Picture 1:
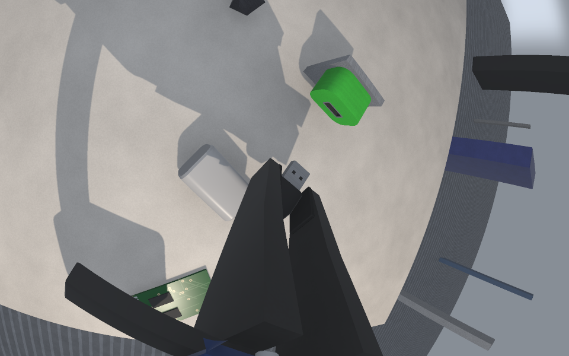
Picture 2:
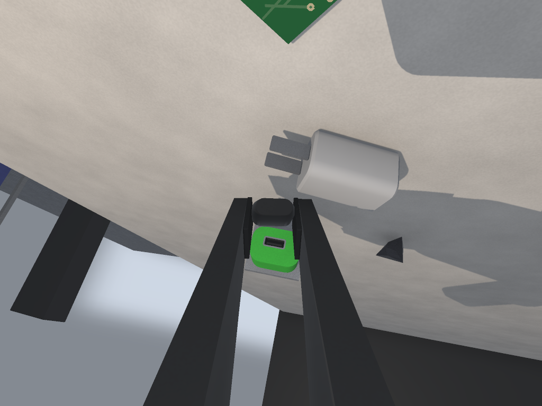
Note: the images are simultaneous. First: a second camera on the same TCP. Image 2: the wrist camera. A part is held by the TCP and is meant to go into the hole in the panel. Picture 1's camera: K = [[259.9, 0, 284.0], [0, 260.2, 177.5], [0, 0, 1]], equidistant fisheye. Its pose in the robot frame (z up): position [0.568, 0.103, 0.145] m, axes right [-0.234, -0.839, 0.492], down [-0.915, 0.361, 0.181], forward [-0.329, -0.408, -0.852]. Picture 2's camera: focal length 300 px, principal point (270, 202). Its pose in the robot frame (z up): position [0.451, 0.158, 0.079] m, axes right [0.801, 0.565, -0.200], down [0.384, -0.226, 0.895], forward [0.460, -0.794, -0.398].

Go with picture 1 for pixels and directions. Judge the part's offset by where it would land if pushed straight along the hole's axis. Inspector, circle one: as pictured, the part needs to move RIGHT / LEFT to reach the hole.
Left
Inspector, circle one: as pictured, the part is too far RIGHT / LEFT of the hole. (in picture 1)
Right
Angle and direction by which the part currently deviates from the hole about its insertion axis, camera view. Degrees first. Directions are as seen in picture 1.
11° counterclockwise
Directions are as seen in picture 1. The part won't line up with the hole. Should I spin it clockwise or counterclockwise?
Spin it 11° clockwise.
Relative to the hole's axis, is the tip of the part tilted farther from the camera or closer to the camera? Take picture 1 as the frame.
Farther
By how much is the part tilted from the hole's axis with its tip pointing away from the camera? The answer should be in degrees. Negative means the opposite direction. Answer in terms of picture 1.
9
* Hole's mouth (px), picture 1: (332, 109)
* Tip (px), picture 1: (300, 167)
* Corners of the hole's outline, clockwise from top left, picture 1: (324, 103), (329, 102), (341, 116), (336, 116)
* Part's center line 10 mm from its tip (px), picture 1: (291, 181)
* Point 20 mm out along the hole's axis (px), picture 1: (315, 136)
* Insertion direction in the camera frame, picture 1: [0.54, -0.83, 0.14]
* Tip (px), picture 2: (270, 222)
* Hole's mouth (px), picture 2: (274, 242)
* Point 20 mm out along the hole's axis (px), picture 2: (274, 232)
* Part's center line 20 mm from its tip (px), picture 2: (272, 212)
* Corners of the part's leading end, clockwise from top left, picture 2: (258, 217), (282, 218), (282, 227), (258, 226)
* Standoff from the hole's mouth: 40 mm
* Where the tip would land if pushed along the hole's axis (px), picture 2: (271, 244)
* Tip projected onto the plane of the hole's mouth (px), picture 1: (336, 111)
